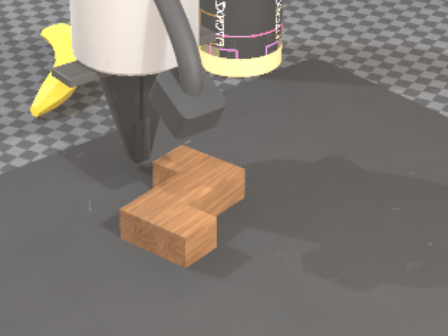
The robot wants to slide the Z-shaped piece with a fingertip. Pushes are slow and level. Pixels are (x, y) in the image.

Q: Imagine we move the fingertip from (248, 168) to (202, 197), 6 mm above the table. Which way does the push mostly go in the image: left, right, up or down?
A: left

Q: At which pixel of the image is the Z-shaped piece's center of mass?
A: (183, 203)

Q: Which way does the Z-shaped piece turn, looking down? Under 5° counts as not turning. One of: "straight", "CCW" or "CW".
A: straight
